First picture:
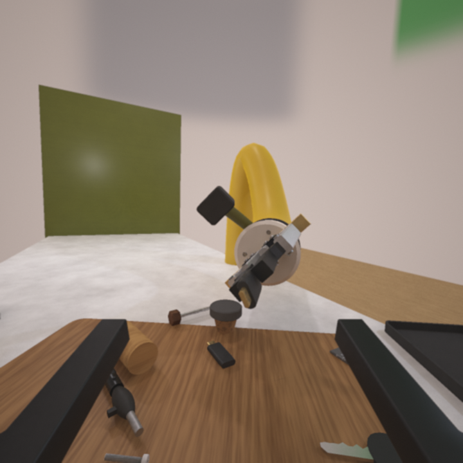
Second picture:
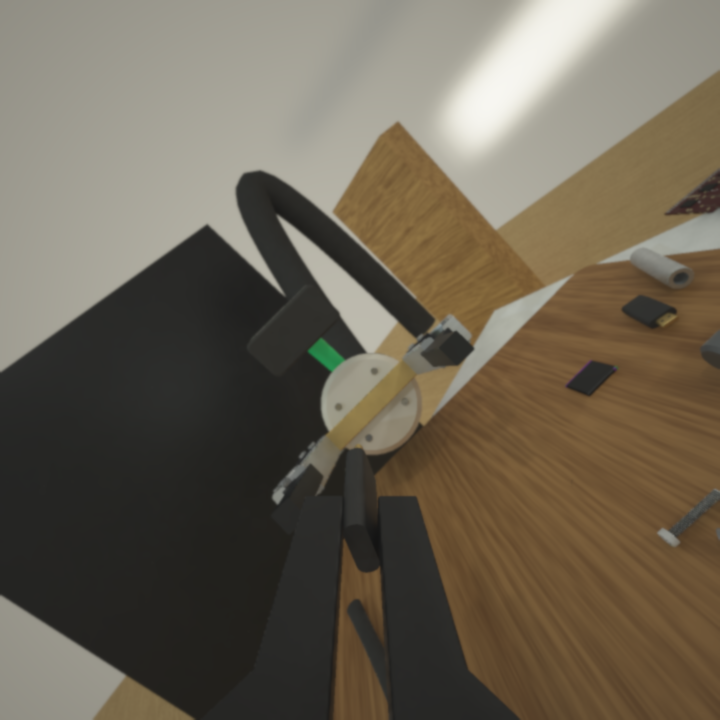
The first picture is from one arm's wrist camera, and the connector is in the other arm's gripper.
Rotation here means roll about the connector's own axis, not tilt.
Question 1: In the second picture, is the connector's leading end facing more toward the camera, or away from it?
Away

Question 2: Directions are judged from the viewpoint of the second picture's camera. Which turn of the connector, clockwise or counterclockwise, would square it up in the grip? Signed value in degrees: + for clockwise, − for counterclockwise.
19

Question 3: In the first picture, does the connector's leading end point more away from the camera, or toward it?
Toward
